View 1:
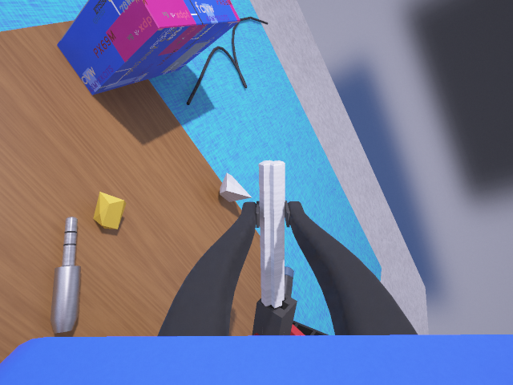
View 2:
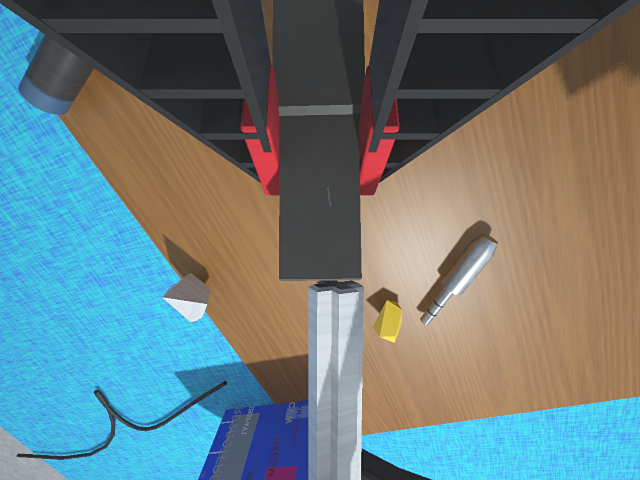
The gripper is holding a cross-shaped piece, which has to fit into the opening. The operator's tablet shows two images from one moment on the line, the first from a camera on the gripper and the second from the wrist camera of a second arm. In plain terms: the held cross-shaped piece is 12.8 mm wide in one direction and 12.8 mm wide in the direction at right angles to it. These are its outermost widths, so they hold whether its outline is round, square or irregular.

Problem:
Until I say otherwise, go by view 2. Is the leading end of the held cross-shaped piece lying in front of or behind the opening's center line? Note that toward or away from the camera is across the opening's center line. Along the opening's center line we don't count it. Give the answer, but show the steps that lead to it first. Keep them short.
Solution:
View 2: leading end at (336, 283), opening at (321, 279)
View 1: leading end at (272, 301), opening at (277, 301)
Let g be the gap along the axis, d the offset away from view 2's camera, and s the offset to the right in view 2
s ≈ 3.7 mm
In view 2 it looks 1.2 mm out along the axis: 1.0 g - 0.03 d = 1.2
In view 1 it looks -2.6 mm across the axis (right is positive): -0.9 d - 0.43 s = -2.6
Solving: g = 1.2 mm, d = 1.1 mm
Final answer: Behind

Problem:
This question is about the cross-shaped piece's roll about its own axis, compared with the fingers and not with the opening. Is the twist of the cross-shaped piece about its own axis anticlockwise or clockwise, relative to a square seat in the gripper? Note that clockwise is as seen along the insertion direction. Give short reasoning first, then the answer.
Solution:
Across its leading end, its midline runs from (315, 286) to (355, 281)
Square in the fingers, that would run from (323, 288) to (348, 280)
So it's rolled about 28° anticlockwise
Final answer: Anticlockwise

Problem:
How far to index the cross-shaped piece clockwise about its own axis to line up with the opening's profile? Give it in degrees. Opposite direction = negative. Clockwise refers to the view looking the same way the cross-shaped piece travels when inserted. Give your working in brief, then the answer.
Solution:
Across its leading end, its midline runs from (315, 286) to (355, 281)
Matched to the opening, that would run from (313, 283) to (358, 284)
So it's rolled about 27° clockwise
Final answer: -27

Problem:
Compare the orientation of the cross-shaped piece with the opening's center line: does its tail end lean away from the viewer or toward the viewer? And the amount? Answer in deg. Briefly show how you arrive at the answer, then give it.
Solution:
Leading end at (336, 283)
30 mm back along its center line: (335, 398)
If it were straight, that would be at (337, 409)
The difference has a component of 9.4 px away from the viewer
At about 1.76 px/mm, that's 9.4 / 1.76 = 5.3 mm
Its tail end leans asin(5.3 / 30) = 10° that way, so its leading end points toward the viewer
Final answer: 10 degrees away

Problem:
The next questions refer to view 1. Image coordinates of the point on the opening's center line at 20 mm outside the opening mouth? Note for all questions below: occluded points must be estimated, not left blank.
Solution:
(282, 274)

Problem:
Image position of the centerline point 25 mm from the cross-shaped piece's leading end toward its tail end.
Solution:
(272, 264)

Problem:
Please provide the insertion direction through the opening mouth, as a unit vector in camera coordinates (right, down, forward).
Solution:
[-0.11, 0.92, 0.38]

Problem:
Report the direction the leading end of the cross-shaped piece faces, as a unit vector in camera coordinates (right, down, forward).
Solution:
[0.02, 0.96, 0.27]

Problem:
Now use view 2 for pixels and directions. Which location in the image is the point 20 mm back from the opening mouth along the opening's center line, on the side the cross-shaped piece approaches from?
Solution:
(322, 363)

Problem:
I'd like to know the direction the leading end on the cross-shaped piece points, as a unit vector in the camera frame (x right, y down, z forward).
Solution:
[0.00, -1.00, -0.08]

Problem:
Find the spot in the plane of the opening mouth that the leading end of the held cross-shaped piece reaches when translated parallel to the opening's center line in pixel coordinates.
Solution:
(336, 279)

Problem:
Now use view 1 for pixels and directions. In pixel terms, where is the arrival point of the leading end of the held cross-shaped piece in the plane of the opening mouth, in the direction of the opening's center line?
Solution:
(272, 303)

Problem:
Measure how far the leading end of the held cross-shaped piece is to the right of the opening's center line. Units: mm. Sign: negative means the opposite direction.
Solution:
-2.6

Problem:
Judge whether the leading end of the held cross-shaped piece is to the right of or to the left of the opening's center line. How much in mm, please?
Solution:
2.6 mm left

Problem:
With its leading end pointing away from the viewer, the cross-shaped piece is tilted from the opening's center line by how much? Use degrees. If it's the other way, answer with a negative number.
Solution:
-5

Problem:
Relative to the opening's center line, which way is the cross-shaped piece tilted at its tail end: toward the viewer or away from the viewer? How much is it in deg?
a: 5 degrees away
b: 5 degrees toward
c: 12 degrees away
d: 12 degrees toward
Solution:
a
